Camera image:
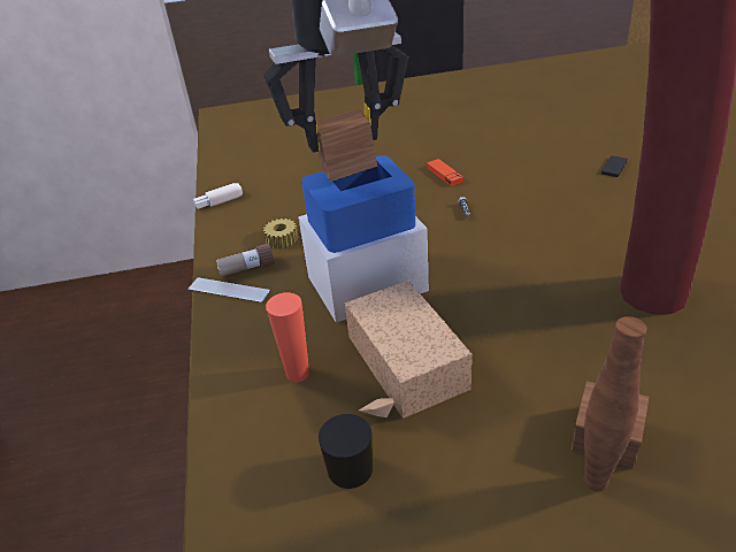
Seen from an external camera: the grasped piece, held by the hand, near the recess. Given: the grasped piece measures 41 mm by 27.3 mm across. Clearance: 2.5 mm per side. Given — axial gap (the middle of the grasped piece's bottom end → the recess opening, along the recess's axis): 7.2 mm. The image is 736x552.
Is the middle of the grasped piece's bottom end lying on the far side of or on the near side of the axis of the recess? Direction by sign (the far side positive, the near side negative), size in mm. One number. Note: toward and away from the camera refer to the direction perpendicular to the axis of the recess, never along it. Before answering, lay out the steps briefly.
Leading end at [349, 167], recess at [359, 175]
Gap along the axis ≈ 7.2 mm
Pushed straight in, it lands at [349, 175]
Its miss has a component of 1.3 px to the far side
Scale that way ≈ 0.59 px/mm
Offset = 1.3 / 0.59 = 2.2 mm
Answer: +2.2

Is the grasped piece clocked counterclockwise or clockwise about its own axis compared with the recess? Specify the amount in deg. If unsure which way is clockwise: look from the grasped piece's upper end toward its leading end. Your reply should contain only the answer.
Clockwise, 3°

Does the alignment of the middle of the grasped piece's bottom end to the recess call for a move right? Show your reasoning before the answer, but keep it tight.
Leading end at [349, 167], recess at [359, 175]
Gap along the axis ≈ 7.2 mm
Pushed straight in, it lands at [349, 175]
Its miss has a component of 9.3 px left
Scale that way ≈ 1.2 px/mm
Offset = 9.3 / 1.2 = 7.8 mm
Answer: Yes

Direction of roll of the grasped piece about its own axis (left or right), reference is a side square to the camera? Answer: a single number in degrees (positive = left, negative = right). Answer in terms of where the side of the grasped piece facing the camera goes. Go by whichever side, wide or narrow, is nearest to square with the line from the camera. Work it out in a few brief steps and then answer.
Across its leading end, its midline runs from [327, 174] to [370, 160]
Square to the camera, that would run from [326, 172] to [372, 162]
So it's rolled about 13° right
Answer: -13

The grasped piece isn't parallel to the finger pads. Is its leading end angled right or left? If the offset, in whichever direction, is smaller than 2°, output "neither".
Right

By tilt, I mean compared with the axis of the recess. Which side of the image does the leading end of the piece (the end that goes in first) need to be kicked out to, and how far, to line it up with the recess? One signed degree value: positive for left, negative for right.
5°

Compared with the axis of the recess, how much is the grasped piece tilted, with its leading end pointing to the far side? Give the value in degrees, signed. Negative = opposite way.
+1

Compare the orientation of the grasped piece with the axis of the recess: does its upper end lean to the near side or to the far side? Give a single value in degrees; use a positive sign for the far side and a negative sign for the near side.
-1

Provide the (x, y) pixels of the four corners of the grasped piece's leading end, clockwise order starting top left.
[322, 167], [365, 153], [376, 166], [331, 181]

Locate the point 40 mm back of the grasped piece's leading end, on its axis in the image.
[340, 123]

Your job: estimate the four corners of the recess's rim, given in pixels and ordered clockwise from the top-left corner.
[326, 174], [376, 160], [392, 176], [340, 191]

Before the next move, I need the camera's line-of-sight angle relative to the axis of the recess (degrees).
61°

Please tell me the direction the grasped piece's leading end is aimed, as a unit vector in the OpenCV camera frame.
[0.16, 0.76, 0.64]

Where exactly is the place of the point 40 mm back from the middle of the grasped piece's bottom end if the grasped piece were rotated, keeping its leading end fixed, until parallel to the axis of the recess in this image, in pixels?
[344, 122]

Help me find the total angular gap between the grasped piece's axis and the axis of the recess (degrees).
5°
